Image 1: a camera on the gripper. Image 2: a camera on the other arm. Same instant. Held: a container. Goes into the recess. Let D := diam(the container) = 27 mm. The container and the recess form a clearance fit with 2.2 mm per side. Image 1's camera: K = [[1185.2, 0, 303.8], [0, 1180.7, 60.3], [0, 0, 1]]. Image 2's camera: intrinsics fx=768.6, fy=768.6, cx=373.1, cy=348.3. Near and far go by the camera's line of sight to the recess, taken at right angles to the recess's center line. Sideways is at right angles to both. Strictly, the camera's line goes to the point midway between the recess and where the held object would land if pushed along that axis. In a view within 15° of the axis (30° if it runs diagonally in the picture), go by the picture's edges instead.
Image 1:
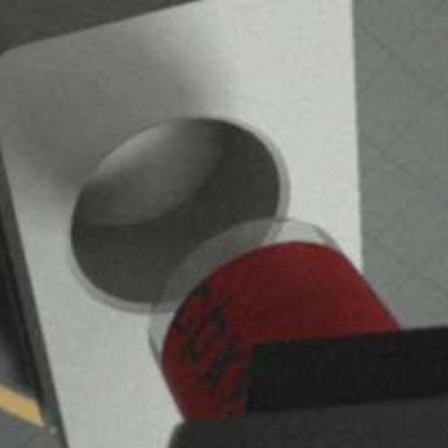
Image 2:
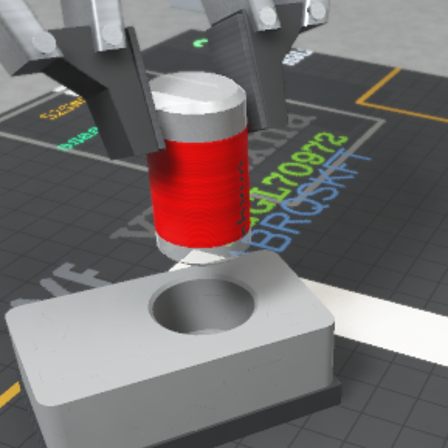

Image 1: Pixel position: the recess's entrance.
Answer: [181, 218]
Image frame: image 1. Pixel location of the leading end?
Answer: [245, 298]
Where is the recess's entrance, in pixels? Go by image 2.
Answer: [203, 302]
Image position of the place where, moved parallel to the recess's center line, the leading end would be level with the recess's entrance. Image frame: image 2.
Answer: [209, 304]
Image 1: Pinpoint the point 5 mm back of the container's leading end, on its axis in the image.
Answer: [260, 322]
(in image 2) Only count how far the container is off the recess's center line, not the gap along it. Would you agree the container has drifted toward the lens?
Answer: Yes
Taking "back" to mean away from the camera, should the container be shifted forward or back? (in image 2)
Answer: back
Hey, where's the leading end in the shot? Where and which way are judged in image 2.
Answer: [205, 245]
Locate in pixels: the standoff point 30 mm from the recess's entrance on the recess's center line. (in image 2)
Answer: [196, 216]
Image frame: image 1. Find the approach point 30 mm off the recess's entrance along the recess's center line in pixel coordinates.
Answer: [263, 356]
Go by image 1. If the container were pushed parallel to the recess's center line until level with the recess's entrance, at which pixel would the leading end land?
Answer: [189, 208]
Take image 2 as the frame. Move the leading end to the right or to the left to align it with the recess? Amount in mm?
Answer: 2 mm left
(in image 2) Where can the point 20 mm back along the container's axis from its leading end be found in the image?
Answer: [200, 182]
